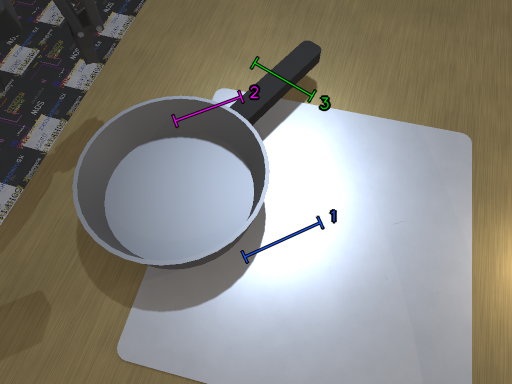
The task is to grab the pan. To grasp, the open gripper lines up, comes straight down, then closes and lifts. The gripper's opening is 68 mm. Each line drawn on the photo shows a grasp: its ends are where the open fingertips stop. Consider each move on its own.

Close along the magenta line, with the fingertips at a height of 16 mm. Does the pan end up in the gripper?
No.

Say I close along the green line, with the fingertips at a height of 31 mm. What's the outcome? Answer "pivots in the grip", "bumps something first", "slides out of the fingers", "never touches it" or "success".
pivots in the grip
